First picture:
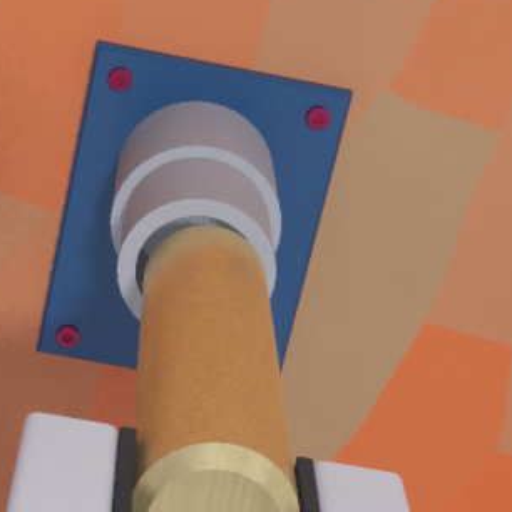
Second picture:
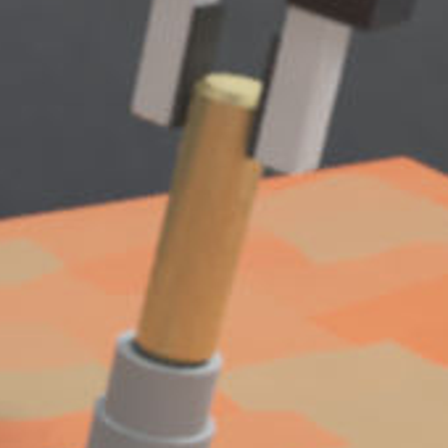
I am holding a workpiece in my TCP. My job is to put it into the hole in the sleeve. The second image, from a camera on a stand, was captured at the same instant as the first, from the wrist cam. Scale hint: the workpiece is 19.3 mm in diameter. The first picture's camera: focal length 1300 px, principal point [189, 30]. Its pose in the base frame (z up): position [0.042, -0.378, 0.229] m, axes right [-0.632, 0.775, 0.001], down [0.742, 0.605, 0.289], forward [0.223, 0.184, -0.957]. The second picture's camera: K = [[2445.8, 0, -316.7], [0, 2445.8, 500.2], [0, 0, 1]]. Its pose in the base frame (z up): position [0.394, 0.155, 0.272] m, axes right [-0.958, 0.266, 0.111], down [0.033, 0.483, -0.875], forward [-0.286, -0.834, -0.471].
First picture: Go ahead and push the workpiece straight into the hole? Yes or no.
No. Tilt the workpiece's tail end 3° farther from the camera, pivoting on its tip. Shift the workpiece 1.2 mm left and 0.7 mm closer to the camera. Then push it straight in.
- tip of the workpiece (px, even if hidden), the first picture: [204, 277]
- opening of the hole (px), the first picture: [196, 271]
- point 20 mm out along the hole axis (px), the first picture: [197, 336]
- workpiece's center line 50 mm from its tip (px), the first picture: [211, 453]
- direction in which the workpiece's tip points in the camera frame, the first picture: [0.00, -0.24, 0.97]
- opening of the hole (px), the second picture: [169, 351]
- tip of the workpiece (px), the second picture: [173, 351]
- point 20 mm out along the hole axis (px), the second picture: [186, 273]
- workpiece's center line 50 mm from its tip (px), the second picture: [223, 150]
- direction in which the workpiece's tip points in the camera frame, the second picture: [-0.14, 0.89, 0.43]
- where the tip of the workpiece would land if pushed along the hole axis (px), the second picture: [172, 353]
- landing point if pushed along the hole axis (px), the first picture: [204, 275]
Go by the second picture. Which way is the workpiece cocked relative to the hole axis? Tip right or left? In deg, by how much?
left, 1°
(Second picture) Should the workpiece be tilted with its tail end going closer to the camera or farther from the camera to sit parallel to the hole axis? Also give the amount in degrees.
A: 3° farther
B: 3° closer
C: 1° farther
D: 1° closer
B
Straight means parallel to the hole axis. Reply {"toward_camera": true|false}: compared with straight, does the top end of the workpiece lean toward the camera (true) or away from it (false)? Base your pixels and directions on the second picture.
{"toward_camera": false}
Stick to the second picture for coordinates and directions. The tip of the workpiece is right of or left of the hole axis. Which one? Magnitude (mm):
right, 0.9 mm
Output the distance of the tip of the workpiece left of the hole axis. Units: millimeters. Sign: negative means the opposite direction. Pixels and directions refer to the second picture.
-0.9
